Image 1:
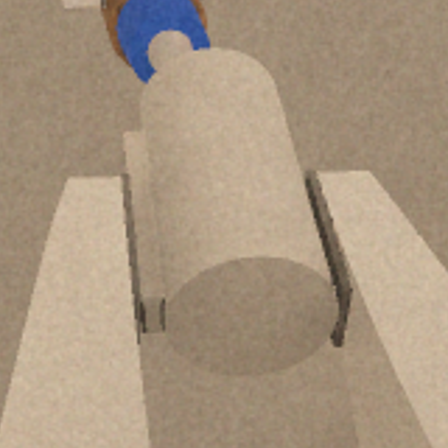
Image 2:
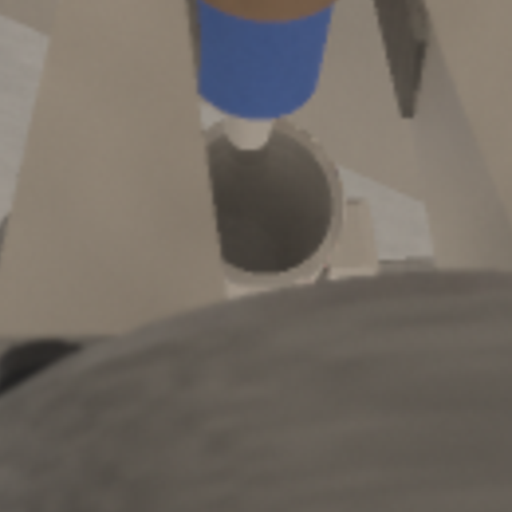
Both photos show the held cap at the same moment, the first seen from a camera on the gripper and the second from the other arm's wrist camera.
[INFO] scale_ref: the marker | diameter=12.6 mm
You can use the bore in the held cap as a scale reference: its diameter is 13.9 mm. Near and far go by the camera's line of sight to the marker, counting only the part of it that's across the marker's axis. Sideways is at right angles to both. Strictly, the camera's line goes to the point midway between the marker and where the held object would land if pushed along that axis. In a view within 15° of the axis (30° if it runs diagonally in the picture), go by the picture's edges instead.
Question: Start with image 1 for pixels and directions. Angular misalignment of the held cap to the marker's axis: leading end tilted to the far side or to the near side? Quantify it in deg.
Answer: near side, 16.4 deg
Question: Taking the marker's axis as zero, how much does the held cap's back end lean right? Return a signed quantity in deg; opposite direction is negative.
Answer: -9.8
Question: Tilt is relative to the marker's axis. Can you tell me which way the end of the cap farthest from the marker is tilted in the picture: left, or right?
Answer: Left
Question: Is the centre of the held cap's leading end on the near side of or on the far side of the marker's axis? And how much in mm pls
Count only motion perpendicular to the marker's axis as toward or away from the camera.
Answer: far side, 2 mm
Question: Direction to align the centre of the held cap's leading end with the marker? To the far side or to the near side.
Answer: near side
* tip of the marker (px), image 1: [179, 70]
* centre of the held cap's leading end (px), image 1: [208, 103]
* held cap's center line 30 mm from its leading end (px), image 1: [245, 286]
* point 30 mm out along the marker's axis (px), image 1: [218, 151]
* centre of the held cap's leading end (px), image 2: [260, 198]
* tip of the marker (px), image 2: [247, 132]
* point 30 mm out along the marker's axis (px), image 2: [231, 317]
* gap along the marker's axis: 11 mm
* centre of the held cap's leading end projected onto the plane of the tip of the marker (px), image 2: [267, 123]
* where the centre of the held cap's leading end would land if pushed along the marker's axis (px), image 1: [194, 76]
